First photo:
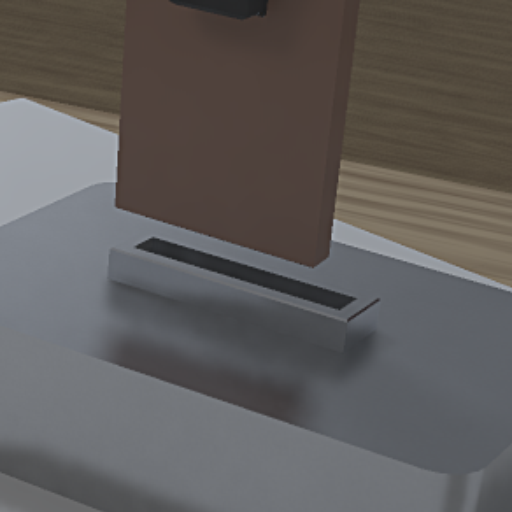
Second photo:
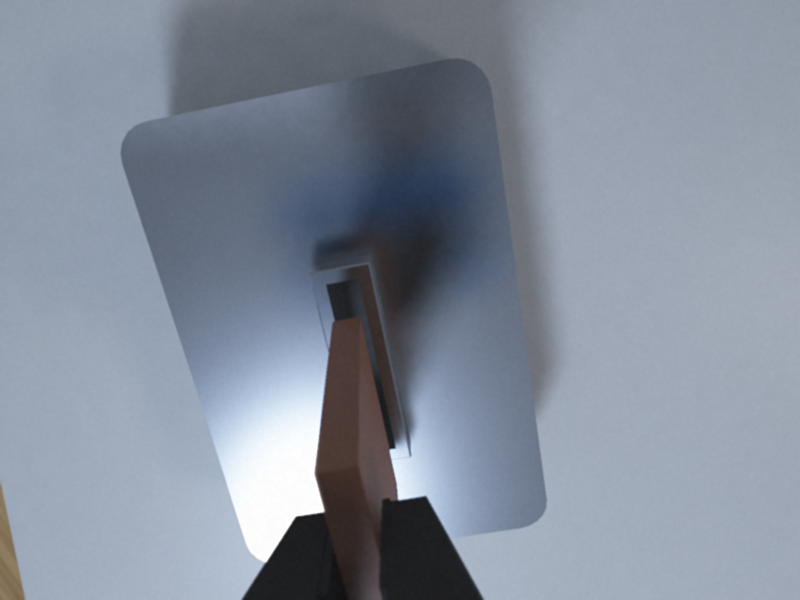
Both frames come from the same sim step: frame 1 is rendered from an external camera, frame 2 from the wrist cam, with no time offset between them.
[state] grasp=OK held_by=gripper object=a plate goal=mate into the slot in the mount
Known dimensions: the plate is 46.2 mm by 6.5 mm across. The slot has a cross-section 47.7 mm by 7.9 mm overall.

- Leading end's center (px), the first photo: (219, 232)
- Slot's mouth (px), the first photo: (243, 272)
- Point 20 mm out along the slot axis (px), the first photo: (253, 177)
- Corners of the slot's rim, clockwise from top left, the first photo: (132, 247), (153, 236), (357, 298), (339, 310)
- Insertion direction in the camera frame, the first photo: [-0.07, 0.88, 0.47]
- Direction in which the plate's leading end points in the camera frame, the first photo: [-0.05, 0.85, 0.52]
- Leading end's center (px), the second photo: (366, 406)
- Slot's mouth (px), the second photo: (362, 370)
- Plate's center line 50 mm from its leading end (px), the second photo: (368, 553)
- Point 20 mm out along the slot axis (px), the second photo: (357, 411)
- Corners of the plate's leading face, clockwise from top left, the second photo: (332, 321), (359, 316), (397, 483), (372, 488)
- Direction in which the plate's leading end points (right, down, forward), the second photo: [-0.04, -0.30, 0.95]
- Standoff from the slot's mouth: 0.0069 m
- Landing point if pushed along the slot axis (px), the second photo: (367, 392)
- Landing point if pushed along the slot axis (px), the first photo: (216, 264)
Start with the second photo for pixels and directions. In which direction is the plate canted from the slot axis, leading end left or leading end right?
Left
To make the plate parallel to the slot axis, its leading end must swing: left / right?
Right
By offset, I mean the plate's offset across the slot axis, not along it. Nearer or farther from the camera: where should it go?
nearer
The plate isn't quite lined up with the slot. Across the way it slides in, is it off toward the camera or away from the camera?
away
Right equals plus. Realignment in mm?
-1.9 mm
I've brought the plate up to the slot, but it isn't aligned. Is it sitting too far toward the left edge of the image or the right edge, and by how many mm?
The right edge, 1.9 mm
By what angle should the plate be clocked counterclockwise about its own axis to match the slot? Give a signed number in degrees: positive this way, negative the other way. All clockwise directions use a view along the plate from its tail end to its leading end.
0
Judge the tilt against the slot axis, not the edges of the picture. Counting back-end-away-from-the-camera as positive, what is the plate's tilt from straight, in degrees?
-2 degrees
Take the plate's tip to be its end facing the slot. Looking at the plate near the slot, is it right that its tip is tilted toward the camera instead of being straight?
No
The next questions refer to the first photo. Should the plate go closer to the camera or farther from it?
Closer
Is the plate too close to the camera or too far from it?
Too far
